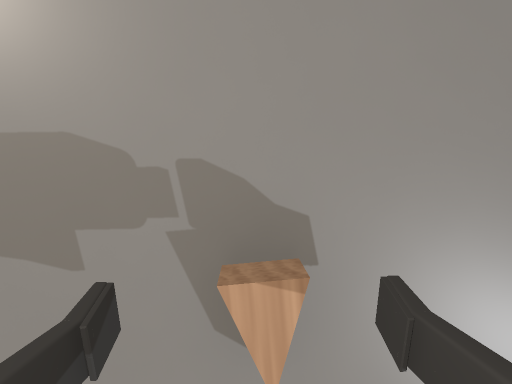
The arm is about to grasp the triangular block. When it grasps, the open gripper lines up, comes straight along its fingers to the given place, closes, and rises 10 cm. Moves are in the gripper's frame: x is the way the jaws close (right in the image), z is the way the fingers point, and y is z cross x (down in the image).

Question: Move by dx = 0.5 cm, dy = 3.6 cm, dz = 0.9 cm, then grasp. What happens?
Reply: It's held firmly, and lifts cleanly.
